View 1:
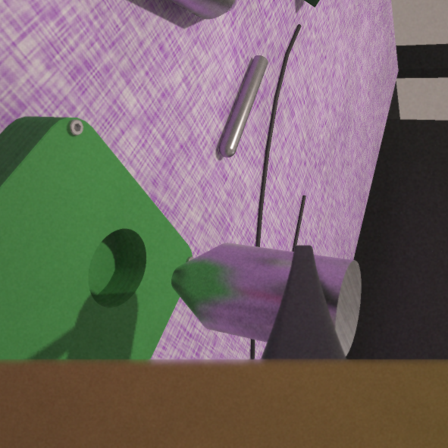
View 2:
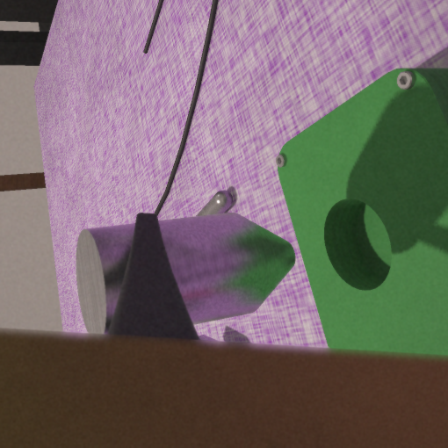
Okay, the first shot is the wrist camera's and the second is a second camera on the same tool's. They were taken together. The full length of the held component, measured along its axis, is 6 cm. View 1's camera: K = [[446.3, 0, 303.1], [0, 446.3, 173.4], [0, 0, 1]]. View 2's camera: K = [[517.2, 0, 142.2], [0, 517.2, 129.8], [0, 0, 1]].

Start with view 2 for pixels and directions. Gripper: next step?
It's lined up and straight, so guide it straight in.

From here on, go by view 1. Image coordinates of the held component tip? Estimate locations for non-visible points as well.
(179, 277)

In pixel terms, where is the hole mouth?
(119, 267)

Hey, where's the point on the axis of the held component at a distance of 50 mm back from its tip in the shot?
(316, 302)

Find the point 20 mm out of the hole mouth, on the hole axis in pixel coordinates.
(164, 275)

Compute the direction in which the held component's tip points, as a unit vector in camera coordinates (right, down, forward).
[-0.93, -0.06, 0.36]

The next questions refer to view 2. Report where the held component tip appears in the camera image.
(286, 254)

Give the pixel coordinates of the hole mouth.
(355, 243)

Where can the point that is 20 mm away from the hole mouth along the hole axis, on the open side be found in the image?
(303, 251)

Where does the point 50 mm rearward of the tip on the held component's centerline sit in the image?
(128, 278)

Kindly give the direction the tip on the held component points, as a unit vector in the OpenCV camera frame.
[0.93, -0.04, 0.36]

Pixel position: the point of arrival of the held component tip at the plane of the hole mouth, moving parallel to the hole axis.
(354, 244)

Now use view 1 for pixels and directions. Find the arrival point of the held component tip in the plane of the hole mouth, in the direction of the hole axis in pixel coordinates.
(119, 267)
